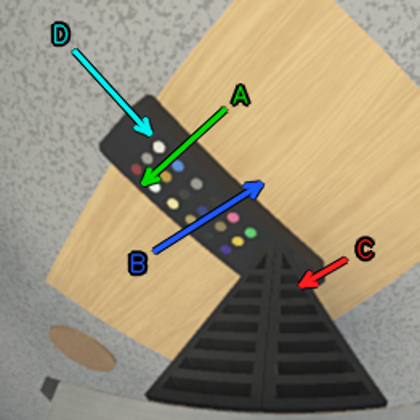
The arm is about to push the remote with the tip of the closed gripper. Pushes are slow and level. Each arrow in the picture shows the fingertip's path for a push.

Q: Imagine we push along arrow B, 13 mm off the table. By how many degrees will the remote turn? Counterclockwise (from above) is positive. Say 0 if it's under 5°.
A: -33
